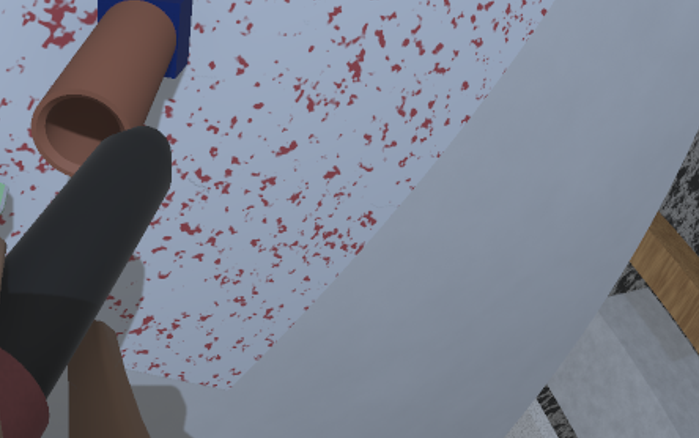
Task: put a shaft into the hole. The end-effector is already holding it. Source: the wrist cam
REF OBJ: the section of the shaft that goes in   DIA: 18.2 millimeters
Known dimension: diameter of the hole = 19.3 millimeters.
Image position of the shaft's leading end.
[146, 149]
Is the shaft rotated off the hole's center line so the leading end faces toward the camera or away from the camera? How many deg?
away, 2°
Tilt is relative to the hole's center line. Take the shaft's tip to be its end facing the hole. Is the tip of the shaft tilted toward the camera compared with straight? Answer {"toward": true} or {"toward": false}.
{"toward": false}
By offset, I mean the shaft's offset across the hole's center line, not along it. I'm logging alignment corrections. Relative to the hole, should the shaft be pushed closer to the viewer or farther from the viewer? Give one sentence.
It should be pushed farther from the viewer.
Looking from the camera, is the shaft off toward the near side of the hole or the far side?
Near side
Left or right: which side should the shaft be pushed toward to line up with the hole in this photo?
left
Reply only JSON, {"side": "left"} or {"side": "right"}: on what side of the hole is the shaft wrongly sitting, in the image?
{"side": "right"}
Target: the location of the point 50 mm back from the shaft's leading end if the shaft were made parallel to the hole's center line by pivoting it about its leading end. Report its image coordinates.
[86, 299]
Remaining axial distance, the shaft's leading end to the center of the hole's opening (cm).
0.2 cm
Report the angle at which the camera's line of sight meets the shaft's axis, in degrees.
32°
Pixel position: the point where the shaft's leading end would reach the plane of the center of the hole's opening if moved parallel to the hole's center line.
[148, 144]
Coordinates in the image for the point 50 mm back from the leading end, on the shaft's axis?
[58, 276]
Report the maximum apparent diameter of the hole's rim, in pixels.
80 px
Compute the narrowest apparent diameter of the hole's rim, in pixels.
65 px
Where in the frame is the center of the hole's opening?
[80, 136]
